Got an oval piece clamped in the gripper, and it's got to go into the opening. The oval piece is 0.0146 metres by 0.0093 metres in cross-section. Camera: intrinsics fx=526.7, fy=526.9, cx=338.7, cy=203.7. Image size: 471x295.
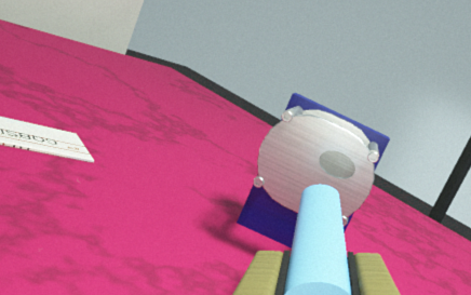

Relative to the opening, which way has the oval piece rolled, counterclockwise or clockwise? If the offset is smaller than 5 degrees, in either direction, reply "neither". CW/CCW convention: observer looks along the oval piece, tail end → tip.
Counterclockwise
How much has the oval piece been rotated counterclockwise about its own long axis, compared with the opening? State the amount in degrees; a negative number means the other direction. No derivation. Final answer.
+23
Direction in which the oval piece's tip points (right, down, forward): [-0.03, -0.25, 0.97]
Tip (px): [320, 196]
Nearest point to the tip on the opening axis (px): [333, 175]
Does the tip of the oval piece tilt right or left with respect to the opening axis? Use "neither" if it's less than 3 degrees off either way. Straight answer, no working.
Left
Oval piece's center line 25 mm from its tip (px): [319, 213]
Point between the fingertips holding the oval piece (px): [318, 261]
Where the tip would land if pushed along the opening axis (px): [325, 183]
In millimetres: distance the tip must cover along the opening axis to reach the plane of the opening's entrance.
Unclear when looking along the axis: probably 22 to 45 mm. A look from the side would settle it.
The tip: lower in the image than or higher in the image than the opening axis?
Lower
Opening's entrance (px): [337, 164]
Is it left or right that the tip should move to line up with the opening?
Right
